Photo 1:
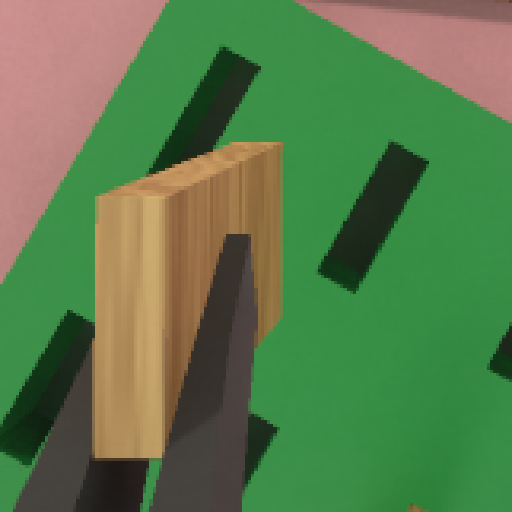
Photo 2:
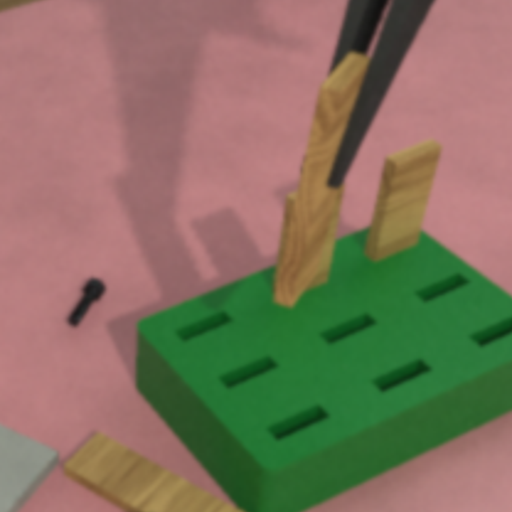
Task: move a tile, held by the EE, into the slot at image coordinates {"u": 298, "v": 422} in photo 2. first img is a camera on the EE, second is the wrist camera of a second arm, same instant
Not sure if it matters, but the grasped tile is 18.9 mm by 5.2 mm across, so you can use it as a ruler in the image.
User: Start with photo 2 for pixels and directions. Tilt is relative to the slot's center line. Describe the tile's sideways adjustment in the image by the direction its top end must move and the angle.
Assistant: Left, 3°
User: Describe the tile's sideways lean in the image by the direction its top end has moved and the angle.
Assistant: Right, 3°
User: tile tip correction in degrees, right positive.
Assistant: 3
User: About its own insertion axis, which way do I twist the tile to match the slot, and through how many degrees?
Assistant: Clockwise, through 29 degrees.
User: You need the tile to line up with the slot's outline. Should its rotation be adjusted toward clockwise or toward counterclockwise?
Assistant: It should be adjusted toward clockwise.
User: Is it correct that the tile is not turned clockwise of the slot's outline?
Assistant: Yes
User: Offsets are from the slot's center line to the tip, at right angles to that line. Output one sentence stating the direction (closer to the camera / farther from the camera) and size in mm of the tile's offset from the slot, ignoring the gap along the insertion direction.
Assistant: The tile is 14 mm farther from the camera.
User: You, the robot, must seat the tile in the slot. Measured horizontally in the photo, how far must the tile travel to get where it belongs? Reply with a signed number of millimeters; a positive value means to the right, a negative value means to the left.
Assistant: +7 mm
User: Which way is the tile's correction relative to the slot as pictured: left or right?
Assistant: Right
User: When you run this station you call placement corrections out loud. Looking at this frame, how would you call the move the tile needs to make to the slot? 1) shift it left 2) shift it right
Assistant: 2
